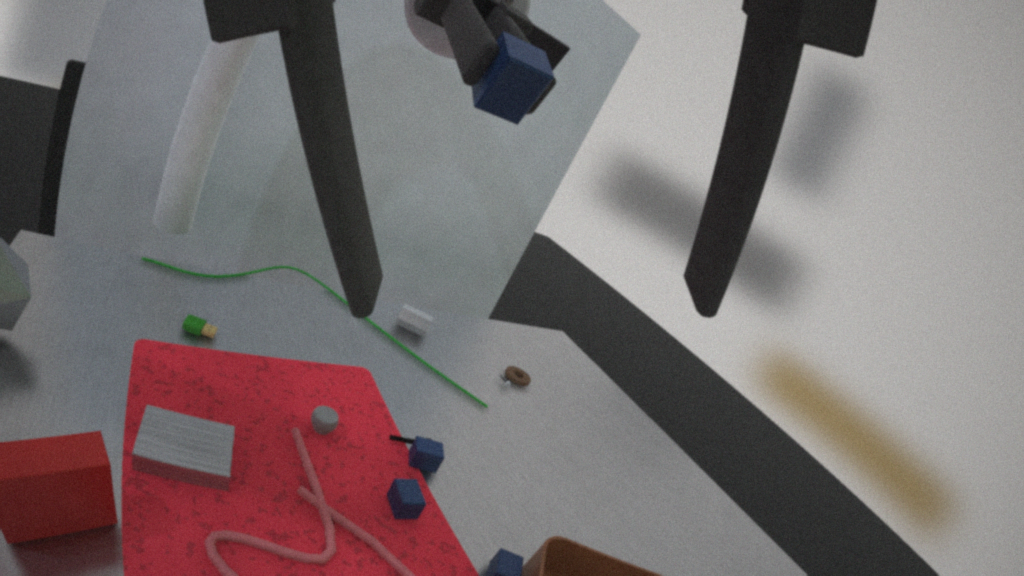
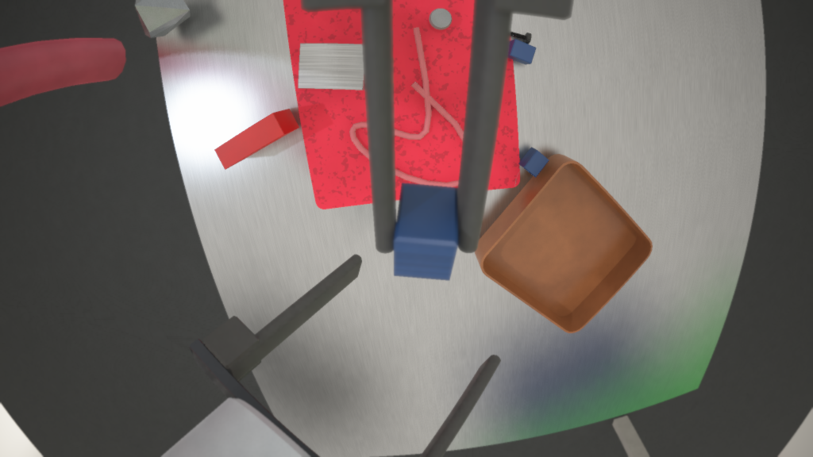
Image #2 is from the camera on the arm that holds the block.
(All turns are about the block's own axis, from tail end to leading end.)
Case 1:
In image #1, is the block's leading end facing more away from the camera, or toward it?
Toward
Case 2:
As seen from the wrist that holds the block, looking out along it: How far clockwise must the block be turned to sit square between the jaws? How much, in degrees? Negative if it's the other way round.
-5
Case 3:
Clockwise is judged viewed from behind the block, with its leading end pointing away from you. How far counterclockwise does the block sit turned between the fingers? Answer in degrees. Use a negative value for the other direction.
-5
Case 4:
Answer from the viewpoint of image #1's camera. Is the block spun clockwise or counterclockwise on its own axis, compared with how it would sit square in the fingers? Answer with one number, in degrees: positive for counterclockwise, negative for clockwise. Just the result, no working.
5
